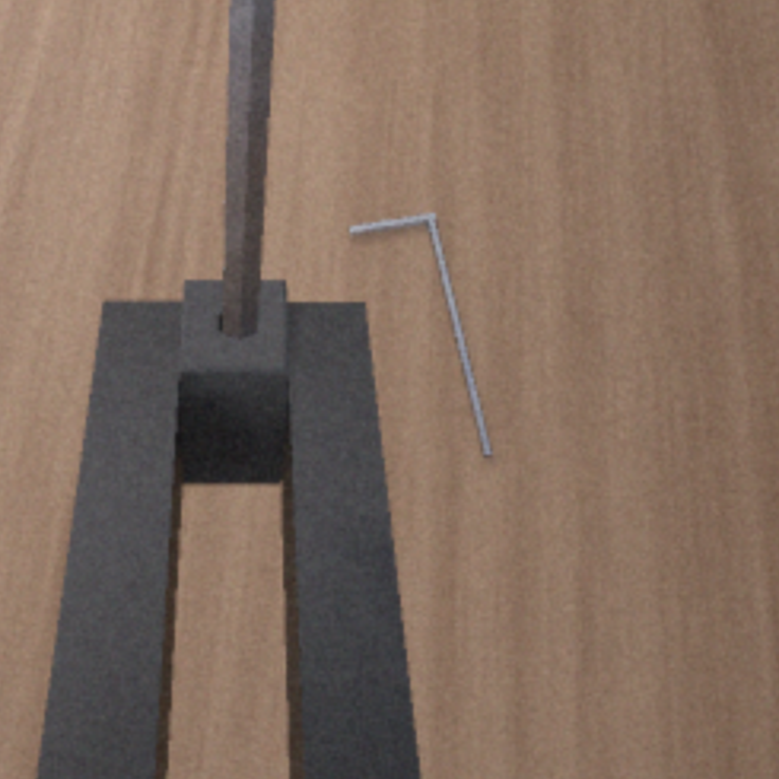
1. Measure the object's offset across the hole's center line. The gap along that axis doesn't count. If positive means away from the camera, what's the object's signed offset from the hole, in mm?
-10.9 mm
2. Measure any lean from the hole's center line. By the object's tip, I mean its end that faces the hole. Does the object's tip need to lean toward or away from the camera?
It needs to lean away from the camera.
